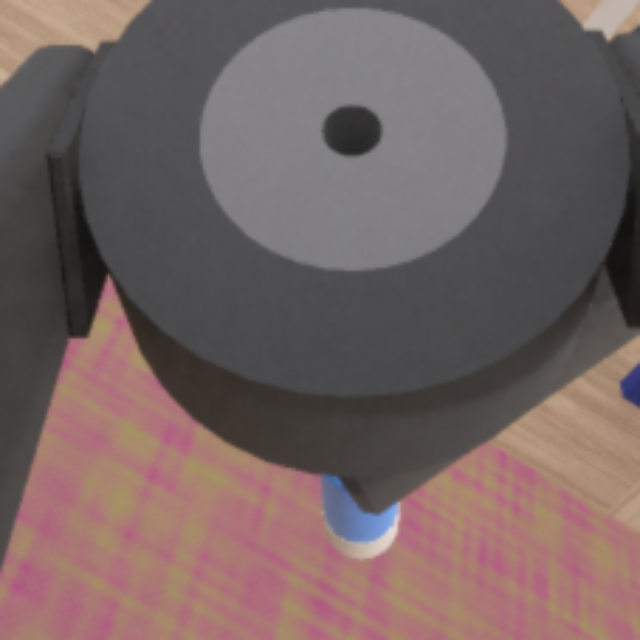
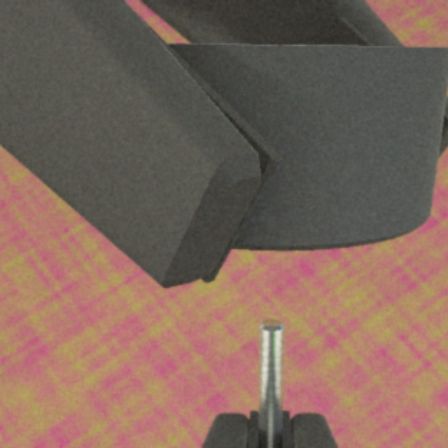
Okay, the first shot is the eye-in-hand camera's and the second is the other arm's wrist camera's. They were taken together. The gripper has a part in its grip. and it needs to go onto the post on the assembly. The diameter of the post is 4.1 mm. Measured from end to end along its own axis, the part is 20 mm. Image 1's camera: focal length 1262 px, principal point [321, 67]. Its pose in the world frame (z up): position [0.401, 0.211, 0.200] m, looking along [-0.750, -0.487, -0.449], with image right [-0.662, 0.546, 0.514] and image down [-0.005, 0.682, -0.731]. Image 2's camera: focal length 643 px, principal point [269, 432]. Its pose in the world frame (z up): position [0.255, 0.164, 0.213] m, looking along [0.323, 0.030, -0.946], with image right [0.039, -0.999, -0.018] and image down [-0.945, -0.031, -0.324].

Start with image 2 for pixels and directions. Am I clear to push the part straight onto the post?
Yes. It's lined up and straight, so push it straight on.
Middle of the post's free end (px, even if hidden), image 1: [356, 316]
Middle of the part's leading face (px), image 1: [354, 243]
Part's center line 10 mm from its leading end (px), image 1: [353, 190]
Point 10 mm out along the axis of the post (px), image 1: [355, 274]
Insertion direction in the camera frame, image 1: [0.03, 0.56, 0.83]
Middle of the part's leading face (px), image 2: [273, 210]
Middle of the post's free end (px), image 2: [271, 322]
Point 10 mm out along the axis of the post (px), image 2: [272, 257]
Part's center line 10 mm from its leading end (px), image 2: [274, 130]
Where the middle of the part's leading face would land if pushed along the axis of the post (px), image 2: [271, 322]
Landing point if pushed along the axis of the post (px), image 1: [356, 316]
